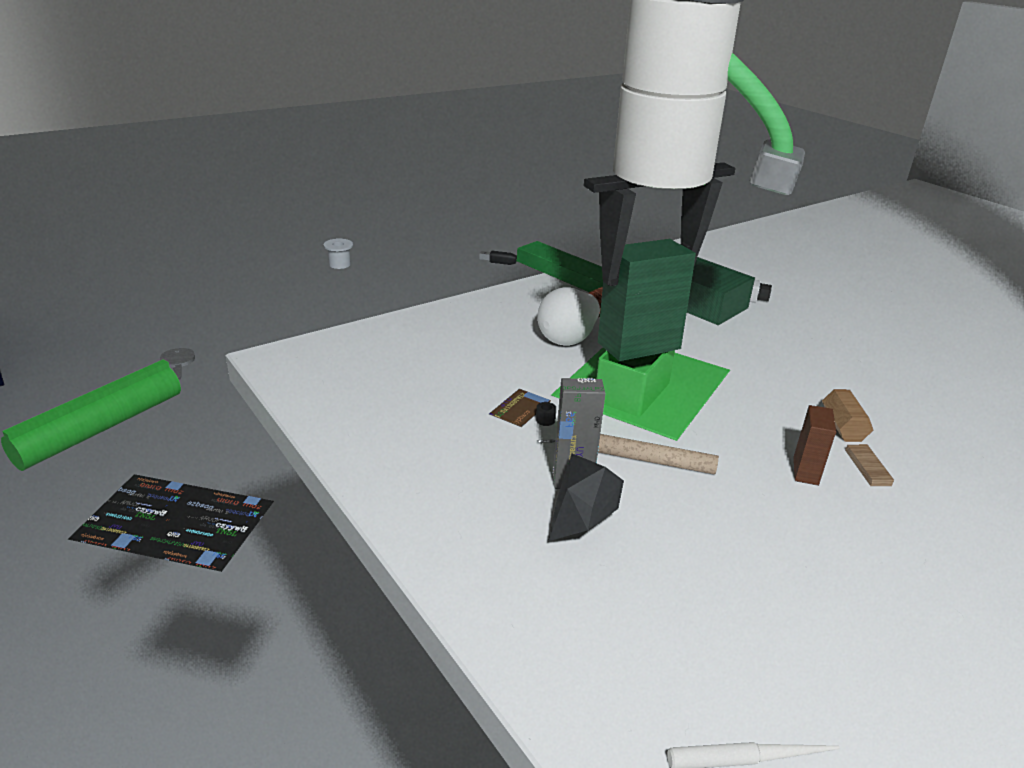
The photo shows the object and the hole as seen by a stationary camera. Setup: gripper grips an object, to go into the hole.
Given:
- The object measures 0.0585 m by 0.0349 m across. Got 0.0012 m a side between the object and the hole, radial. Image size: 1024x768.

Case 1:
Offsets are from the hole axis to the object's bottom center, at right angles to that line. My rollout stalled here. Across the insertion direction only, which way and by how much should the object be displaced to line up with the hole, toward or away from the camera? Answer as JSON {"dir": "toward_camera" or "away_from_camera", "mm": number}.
{"dir": "toward_camera", "mm": 3.4}
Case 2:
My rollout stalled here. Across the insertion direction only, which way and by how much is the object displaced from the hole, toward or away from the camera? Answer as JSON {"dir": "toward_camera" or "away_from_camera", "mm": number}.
{"dir": "away_from_camera", "mm": 3.4}
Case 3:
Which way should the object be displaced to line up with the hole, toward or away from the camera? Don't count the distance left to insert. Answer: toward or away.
toward
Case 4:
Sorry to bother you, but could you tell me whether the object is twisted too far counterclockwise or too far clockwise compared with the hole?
Clockwise
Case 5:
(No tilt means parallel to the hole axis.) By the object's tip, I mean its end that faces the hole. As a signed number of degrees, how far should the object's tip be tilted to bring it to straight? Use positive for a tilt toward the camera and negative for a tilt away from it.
-2°
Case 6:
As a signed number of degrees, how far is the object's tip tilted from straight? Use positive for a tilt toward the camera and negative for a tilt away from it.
+2°
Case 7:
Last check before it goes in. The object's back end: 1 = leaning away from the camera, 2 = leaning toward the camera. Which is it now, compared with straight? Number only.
1
